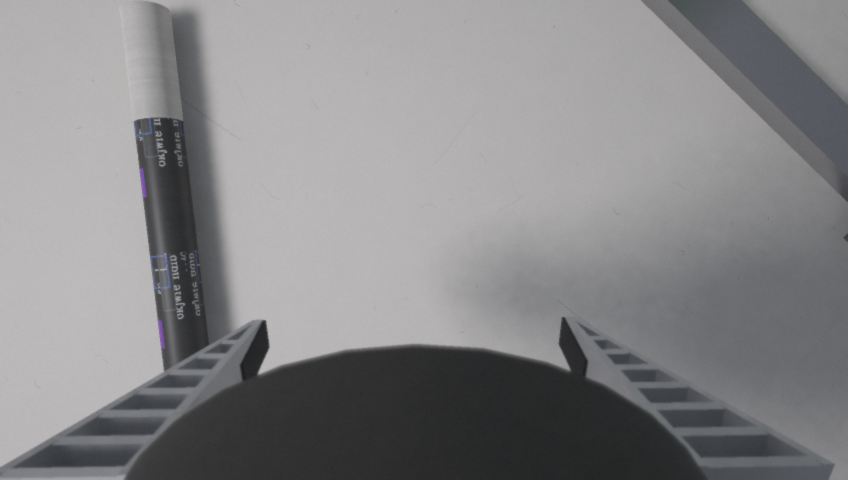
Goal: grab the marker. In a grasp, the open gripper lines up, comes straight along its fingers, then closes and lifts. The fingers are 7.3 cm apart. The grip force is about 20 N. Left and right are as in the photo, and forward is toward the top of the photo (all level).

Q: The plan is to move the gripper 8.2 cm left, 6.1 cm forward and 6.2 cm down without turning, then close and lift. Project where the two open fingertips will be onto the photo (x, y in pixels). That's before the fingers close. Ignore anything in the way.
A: (88, 130) and (290, 129)

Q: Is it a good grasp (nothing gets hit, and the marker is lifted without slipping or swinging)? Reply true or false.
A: true

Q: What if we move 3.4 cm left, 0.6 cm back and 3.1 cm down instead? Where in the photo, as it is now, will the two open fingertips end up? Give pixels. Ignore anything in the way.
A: (186, 329) and (421, 327)

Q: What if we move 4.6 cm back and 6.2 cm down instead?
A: (317, 417) and (511, 415)
